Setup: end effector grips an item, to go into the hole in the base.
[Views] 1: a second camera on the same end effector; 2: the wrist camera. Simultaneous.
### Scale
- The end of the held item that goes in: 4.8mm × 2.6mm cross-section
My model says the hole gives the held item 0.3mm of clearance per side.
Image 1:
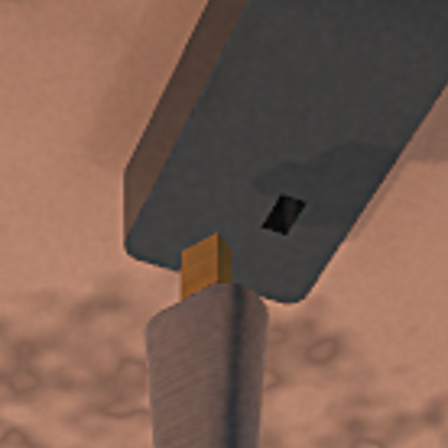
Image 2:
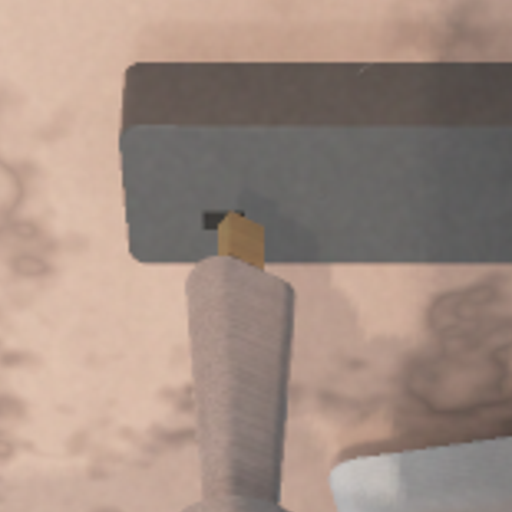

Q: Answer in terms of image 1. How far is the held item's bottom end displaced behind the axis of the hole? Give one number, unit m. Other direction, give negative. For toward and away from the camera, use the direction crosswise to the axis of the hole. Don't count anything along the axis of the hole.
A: -0.007

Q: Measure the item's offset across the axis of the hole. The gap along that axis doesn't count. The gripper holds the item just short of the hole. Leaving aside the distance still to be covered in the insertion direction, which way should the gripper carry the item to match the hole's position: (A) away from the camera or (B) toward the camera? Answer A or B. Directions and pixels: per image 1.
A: A

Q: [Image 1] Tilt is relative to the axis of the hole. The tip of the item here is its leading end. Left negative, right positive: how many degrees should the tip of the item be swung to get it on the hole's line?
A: -2°

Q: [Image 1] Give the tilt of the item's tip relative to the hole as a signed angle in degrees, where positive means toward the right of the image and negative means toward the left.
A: +2°

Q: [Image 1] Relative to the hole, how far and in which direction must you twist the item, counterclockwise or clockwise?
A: Twist it 31° counterclockwise.

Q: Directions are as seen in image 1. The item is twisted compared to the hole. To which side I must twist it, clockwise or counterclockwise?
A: Counterclockwise

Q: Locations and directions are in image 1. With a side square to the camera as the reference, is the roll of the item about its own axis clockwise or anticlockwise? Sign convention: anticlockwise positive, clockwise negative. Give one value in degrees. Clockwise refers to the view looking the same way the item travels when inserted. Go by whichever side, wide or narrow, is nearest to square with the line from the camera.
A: 35
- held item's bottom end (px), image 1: (206, 249)
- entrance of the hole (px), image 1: (284, 215)
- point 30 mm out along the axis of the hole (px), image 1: (302, 408)
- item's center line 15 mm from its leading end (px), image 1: (206, 348)
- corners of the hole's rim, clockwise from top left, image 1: (281, 193), (307, 202), (286, 235), (261, 227)
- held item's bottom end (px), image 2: (241, 225)
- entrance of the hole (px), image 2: (223, 220)
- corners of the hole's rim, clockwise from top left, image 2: (203, 211), (244, 211), (244, 229), (203, 229)
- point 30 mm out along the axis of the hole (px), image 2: (221, 393)
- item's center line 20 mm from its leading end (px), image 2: (241, 344)
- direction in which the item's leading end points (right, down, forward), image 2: [0.00, -0.81, 0.59]
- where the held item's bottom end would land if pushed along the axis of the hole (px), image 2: (241, 154)
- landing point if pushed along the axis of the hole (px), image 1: (202, 170)

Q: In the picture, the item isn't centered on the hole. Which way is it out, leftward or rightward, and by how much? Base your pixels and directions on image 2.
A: Rightward, 2 mm

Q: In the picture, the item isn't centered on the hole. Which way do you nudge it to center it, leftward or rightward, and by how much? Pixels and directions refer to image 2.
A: Leftward, 2 mm
